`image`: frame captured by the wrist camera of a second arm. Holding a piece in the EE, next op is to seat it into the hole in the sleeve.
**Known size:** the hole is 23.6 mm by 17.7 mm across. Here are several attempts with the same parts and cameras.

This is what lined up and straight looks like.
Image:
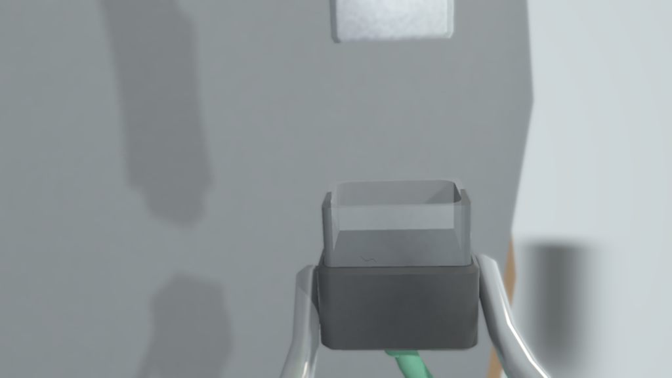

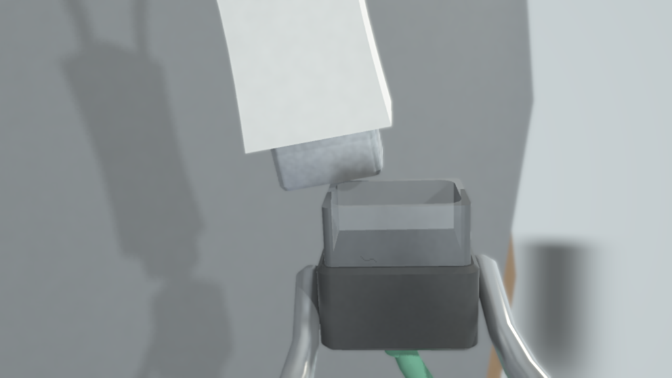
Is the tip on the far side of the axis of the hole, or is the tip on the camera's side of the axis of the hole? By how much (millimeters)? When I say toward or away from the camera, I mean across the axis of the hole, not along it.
Far side, 9.0 mm

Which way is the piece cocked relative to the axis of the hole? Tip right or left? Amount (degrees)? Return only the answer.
Right, 9 deg

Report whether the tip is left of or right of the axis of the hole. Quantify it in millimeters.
Left, 11.9 mm
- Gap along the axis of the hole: 2.1 mm

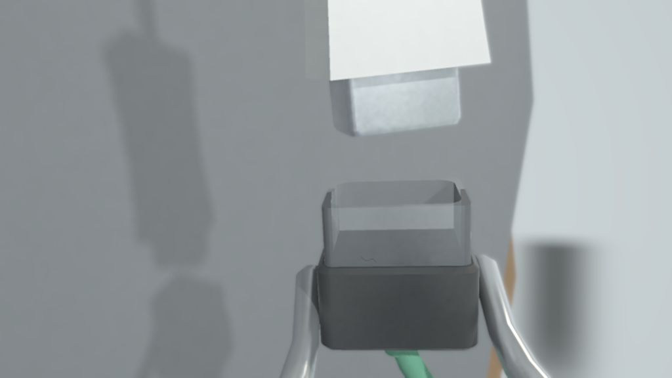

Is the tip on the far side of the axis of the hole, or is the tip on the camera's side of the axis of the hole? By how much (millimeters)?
Camera's side, 0.9 mm

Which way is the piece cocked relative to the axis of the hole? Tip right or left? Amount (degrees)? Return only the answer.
Right, 3 deg

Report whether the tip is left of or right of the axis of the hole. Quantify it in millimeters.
Right, 0.3 mm
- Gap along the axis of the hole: 12.6 mm

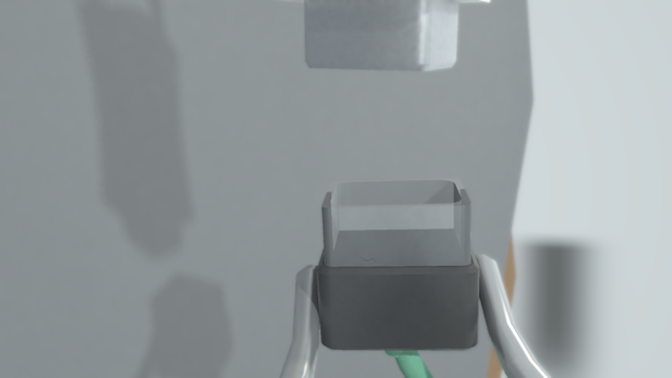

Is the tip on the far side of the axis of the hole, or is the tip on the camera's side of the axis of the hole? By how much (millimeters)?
Camera's side, 14.1 mm

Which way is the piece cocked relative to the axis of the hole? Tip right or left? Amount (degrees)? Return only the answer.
Left, 3 deg

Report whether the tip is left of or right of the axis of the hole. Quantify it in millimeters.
Left, 1.9 mm
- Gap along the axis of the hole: 24.1 mm

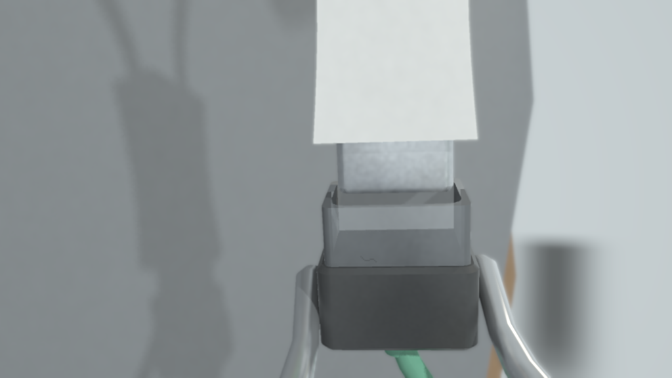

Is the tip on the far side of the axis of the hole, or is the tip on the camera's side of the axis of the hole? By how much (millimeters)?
Far side, 0.1 mm

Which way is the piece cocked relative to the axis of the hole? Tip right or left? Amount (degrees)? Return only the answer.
0 deg

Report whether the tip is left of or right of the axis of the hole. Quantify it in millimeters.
0.0 mm
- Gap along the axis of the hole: 1.6 mm

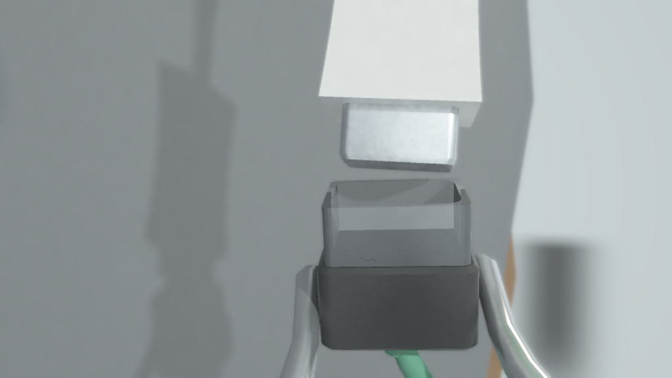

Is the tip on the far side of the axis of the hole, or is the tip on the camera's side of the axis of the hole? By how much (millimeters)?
Camera's side, 1.2 mm

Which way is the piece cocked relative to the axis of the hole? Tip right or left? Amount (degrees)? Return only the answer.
Left, 5 deg

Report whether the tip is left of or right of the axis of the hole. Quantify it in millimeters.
Right, 0.6 mm
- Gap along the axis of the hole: 5.2 mm

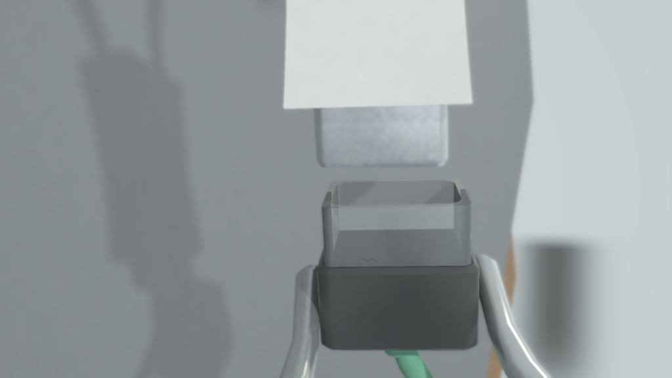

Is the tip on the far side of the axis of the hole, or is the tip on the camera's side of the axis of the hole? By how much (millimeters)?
Camera's side, 12.4 mm

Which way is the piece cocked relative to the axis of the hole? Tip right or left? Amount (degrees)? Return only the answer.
0 deg

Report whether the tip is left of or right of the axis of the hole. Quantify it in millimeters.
Left, 1.8 mm
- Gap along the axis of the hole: 9.1 mm
